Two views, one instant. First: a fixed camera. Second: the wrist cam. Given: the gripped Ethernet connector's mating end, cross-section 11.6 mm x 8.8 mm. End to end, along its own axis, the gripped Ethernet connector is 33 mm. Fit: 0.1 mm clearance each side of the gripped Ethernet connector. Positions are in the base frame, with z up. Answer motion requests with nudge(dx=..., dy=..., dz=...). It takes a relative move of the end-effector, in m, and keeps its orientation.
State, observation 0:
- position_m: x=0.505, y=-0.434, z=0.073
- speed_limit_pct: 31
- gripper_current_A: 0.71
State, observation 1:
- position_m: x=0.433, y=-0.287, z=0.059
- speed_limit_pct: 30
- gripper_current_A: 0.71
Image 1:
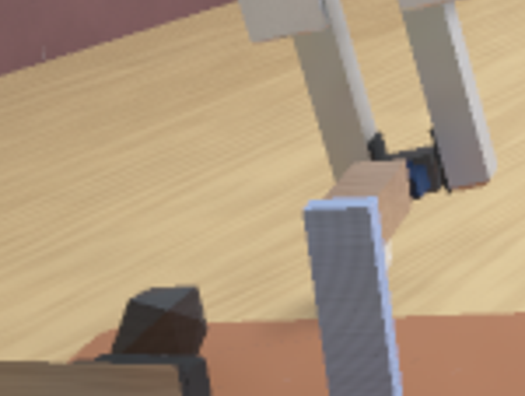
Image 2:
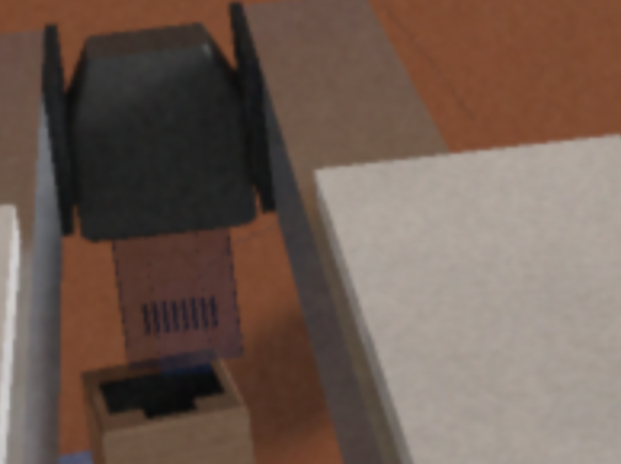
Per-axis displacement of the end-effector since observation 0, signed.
x=-0.072, y=0.147, z=-0.014
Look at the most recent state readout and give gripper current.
0.71 A
